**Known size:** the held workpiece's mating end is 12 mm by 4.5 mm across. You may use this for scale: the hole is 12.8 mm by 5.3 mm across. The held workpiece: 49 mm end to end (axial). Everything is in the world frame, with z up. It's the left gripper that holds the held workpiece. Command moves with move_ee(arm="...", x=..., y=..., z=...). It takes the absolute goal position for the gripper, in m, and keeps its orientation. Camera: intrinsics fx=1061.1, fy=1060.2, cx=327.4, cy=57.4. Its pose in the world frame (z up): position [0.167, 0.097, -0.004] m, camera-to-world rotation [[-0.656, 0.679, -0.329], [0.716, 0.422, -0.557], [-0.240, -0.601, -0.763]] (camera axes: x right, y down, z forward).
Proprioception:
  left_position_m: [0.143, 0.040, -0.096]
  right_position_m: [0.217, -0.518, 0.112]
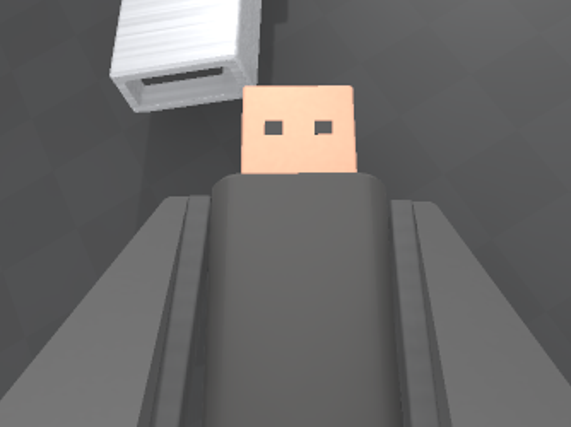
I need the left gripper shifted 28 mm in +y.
move_ee(arm="left", x=0.143, y=0.068, z=-0.096)
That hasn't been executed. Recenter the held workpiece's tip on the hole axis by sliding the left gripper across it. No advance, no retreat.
move_ee(arm="left", x=0.152, y=0.030, z=-0.096)
